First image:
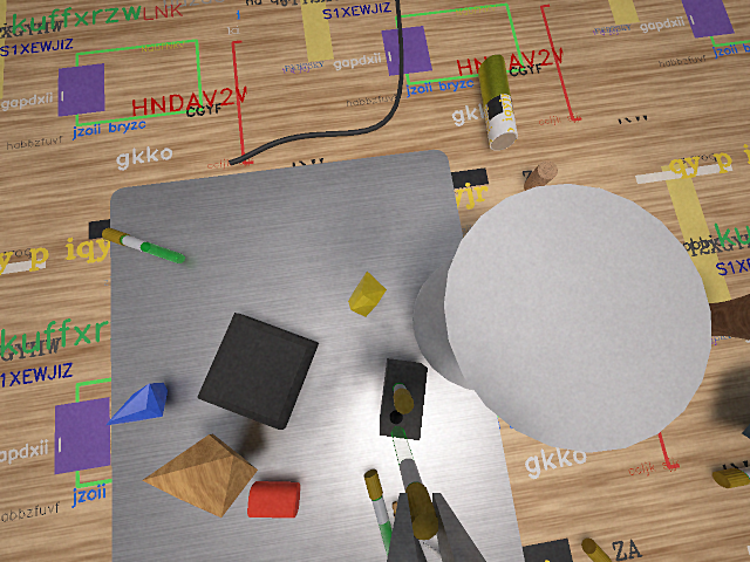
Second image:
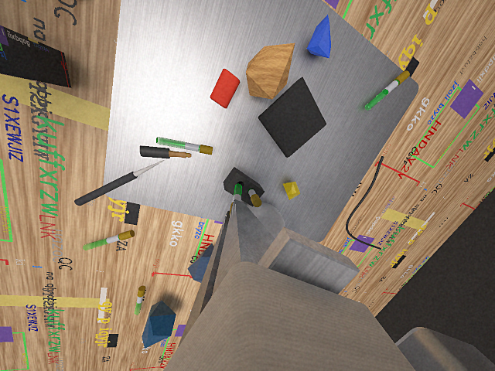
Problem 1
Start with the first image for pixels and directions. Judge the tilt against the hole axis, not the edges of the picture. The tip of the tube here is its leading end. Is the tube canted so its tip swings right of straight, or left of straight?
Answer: Left
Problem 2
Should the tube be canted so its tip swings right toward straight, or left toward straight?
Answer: Right
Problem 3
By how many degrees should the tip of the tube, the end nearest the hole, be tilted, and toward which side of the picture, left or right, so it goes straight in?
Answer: 4° to the right
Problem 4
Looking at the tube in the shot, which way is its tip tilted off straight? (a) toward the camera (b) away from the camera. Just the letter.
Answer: a
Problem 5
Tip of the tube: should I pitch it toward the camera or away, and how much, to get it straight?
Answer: Away, 10°
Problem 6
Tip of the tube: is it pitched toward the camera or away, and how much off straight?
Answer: Toward, 10°
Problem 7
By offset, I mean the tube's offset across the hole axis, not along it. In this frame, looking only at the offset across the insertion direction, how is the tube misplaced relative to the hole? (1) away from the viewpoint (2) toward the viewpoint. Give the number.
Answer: 1
